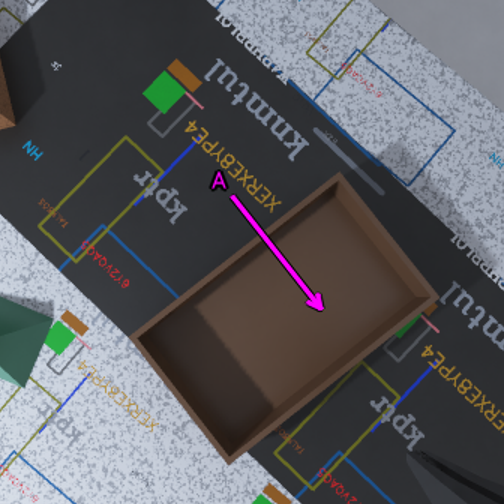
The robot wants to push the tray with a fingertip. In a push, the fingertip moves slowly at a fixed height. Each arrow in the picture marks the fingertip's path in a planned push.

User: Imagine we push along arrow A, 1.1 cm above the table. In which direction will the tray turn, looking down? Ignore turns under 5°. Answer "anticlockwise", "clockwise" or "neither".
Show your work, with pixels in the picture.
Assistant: The push goes from (232, 197) to (320, 308).
In the picture, it goes mostly down.
The center of mass is at (282, 316).
The push's line passes right of the center of mass.
Pushing down, right of the center of mass, turns it clockwise.
Answer: clockwise
